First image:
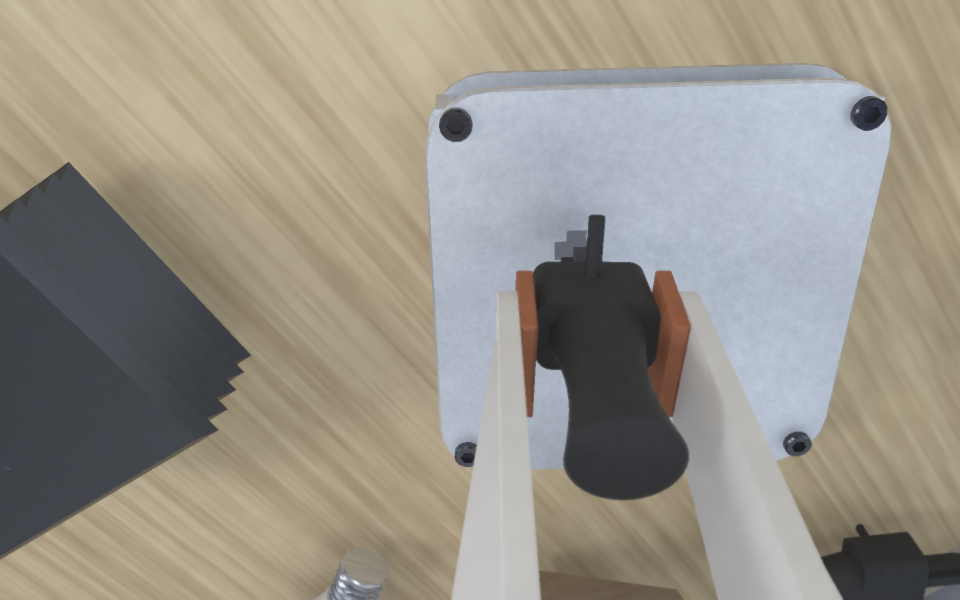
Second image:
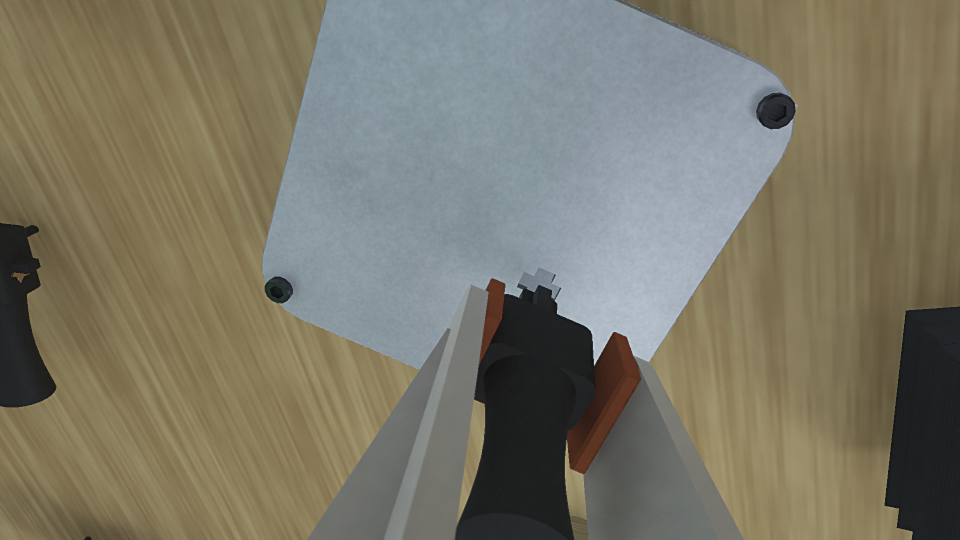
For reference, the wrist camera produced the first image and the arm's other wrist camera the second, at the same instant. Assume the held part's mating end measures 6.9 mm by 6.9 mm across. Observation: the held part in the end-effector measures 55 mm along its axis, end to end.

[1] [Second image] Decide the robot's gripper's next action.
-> Tilt the held part's back end 2 deg closer to the camera, pivoting on its tip. Then guide it straight in.
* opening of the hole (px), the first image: (576, 250)
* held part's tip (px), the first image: (579, 263)
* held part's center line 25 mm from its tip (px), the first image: (595, 332)
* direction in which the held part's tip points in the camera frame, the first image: [0.02, -0.45, 0.89]
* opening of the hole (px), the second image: (538, 287)
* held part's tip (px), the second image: (537, 299)
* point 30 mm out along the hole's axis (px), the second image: (524, 377)
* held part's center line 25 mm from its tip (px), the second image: (530, 383)
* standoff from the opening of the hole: 5.2 mm
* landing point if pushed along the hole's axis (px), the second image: (539, 287)
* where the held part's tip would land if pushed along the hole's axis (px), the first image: (575, 251)
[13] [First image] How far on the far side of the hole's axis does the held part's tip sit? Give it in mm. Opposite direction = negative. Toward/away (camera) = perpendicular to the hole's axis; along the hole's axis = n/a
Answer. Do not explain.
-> 0.1
